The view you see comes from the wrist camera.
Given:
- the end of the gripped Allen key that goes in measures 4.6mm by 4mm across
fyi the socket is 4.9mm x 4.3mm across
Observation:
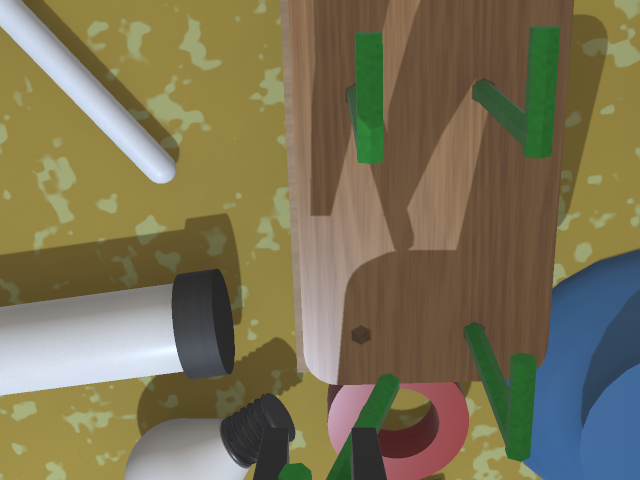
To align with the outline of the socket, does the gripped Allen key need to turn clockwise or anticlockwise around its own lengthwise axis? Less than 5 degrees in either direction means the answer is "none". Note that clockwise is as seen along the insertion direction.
none

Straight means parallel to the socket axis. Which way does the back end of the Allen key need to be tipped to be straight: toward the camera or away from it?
The back end needs to be tipped toward the camera.

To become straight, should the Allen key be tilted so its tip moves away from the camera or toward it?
It should be tilted so its tip moves away from the camera.

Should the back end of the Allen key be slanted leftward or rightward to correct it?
It should be slanted rightward.

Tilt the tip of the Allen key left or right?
Left

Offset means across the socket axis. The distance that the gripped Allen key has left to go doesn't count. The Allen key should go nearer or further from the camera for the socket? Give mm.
Further, 2.8 mm.

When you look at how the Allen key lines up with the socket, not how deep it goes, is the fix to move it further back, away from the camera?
Yes

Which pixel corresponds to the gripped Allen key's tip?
(390, 381)

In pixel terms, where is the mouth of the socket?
(361, 335)

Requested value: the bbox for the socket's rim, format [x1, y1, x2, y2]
[351, 326, 370, 344]

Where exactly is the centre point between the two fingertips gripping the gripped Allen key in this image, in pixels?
(320, 474)

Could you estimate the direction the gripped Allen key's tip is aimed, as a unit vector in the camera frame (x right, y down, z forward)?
[0.35, -0.40, 0.85]

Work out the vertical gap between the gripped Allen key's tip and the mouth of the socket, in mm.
26.3

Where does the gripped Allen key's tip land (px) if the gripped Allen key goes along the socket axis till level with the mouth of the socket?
(380, 322)

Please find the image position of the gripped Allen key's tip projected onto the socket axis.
(367, 396)
